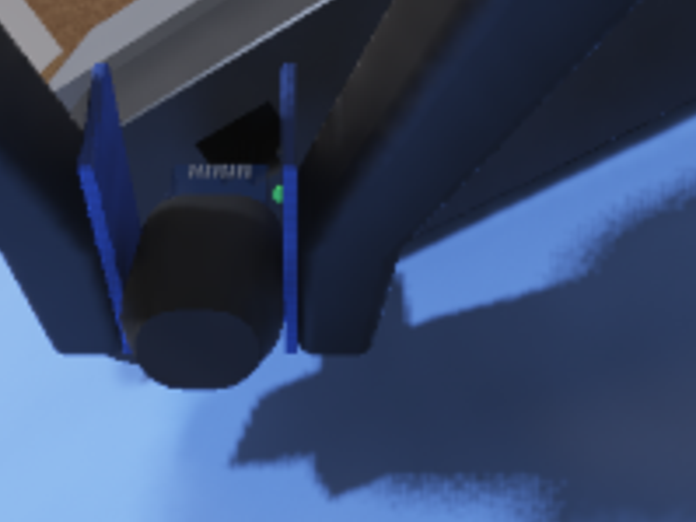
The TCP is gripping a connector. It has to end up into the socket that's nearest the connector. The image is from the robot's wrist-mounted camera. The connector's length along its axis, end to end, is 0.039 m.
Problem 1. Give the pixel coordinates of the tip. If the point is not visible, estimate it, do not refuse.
x=222, y=188
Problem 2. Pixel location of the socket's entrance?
x=245, y=143
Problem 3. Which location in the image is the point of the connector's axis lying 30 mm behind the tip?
x=203, y=305
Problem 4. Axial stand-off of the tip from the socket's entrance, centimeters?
0.82 cm
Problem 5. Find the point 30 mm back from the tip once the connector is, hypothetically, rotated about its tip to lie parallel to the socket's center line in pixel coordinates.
x=178, y=317
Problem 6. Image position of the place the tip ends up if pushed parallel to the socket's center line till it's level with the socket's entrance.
x=231, y=161
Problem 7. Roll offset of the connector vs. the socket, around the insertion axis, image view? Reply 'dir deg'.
cw 32
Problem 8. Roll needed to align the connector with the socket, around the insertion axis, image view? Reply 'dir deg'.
ccw 32
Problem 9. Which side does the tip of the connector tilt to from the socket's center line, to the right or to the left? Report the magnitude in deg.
Left, 4°
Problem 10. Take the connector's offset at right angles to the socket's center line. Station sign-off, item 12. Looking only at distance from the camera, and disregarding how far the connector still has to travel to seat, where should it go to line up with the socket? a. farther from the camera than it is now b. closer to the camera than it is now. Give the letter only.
b
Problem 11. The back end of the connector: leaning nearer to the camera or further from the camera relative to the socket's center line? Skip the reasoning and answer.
Nearer
